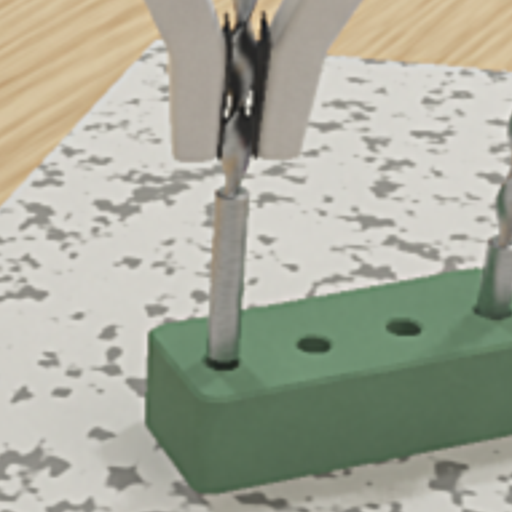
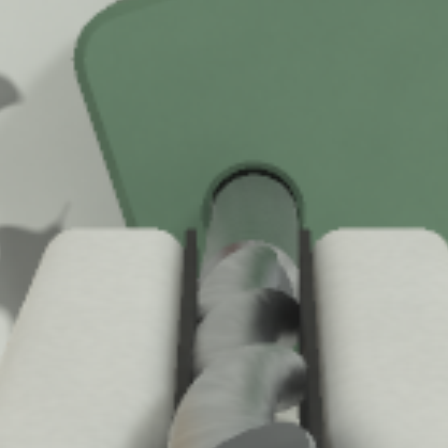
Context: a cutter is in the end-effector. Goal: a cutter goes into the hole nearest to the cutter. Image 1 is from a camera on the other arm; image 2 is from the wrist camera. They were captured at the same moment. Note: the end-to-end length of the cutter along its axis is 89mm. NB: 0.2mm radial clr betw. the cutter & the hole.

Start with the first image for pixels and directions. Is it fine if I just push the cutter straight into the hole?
Yes. It's lined up and straight, so push it straight in.
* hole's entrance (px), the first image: (221, 360)
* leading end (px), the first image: (222, 355)
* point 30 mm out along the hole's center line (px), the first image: (230, 239)
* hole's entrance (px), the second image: (253, 212)
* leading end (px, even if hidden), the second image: (254, 215)
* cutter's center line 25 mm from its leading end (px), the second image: (252, 260)
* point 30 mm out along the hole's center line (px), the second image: (253, 267)
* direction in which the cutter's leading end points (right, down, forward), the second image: [0.01, -0.06, 1.00]
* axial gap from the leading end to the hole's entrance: 0.0014 m
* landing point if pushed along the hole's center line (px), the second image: (254, 213)
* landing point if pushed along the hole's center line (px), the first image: (222, 360)
